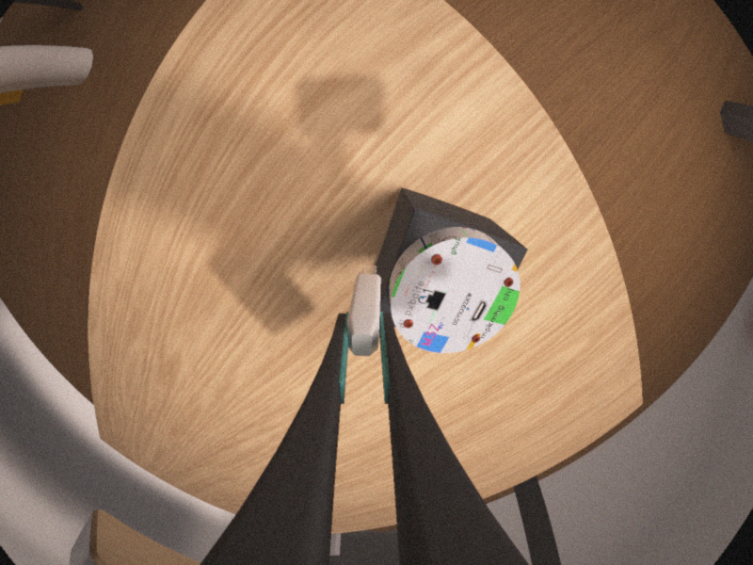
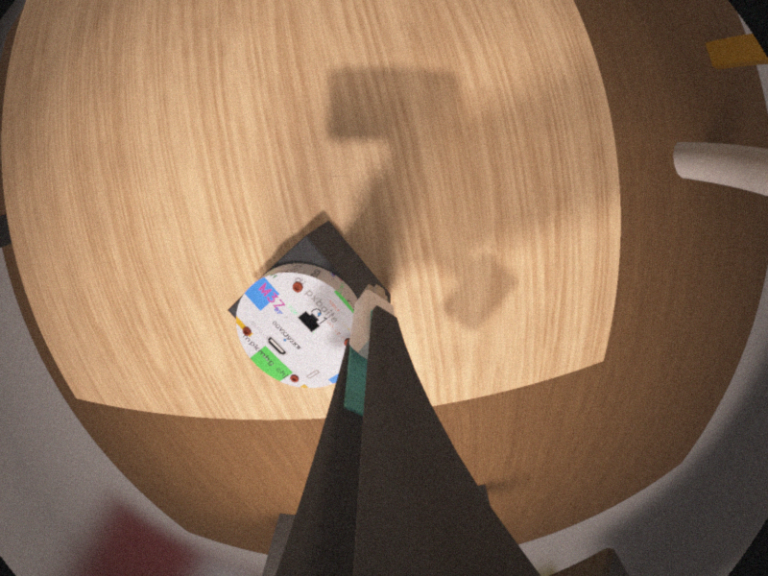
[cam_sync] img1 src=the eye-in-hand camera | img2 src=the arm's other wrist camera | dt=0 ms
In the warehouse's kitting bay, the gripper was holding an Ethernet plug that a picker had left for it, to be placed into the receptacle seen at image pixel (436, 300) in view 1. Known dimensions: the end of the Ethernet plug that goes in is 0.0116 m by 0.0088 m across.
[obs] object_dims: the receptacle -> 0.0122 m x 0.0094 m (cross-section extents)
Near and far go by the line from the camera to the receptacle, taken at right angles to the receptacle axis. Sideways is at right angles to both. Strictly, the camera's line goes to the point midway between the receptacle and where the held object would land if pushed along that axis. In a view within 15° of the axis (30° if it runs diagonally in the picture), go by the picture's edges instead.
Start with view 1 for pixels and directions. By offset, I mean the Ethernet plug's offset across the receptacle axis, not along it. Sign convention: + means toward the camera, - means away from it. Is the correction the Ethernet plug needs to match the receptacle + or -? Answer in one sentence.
The correction is -.
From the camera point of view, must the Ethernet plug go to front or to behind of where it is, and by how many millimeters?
To behind, 28.1 mm
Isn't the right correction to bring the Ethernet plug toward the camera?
No
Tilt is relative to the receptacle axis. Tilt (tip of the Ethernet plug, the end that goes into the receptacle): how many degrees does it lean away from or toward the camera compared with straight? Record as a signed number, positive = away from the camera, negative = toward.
2°
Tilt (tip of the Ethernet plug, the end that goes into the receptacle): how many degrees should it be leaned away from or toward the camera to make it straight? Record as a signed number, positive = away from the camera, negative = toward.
-2°
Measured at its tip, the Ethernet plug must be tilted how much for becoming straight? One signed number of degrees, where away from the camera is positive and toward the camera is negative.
-2°
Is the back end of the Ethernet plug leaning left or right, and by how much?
Left, 2°
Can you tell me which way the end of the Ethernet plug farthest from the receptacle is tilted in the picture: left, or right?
Left
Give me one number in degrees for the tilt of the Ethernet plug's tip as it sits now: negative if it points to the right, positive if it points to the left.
-2°
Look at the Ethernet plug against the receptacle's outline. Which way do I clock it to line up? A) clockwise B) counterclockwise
A
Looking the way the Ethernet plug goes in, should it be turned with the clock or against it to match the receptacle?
With it
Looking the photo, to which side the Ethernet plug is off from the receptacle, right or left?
Left
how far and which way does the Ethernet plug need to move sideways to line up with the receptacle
32.9 mm right
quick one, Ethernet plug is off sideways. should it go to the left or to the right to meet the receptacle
to the right
